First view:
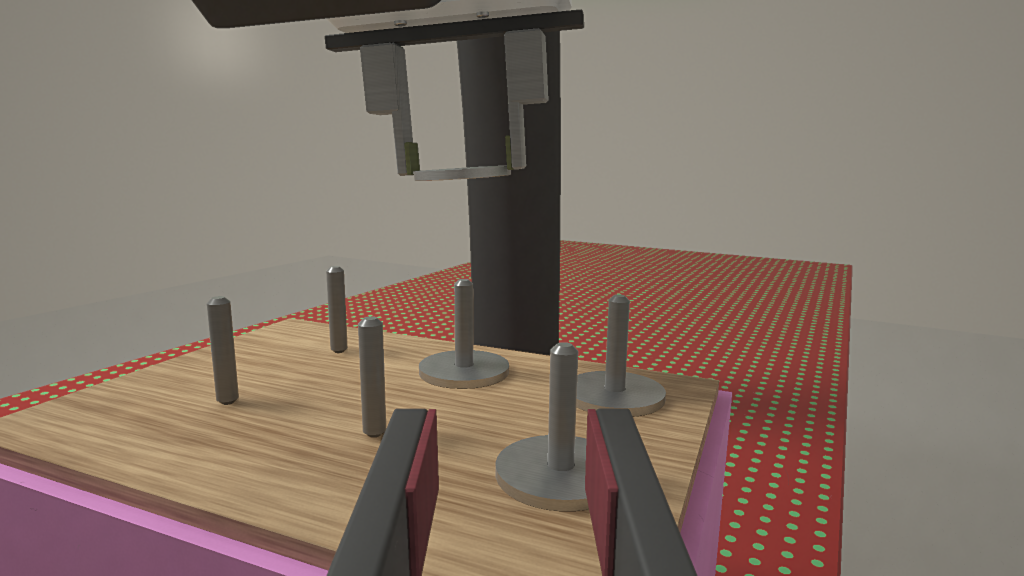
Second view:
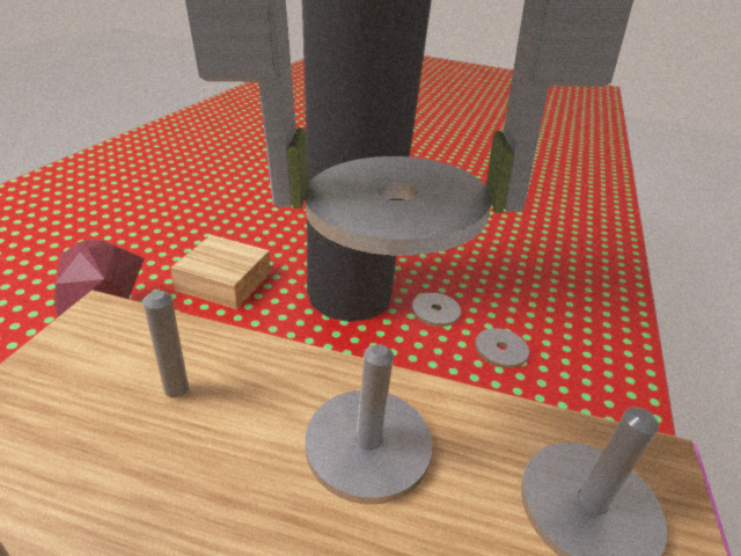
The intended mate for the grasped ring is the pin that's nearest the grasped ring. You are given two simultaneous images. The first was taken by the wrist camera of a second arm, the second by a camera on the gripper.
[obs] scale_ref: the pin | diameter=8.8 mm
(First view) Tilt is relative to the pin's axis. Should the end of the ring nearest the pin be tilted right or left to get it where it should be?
left

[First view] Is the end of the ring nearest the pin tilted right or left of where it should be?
right
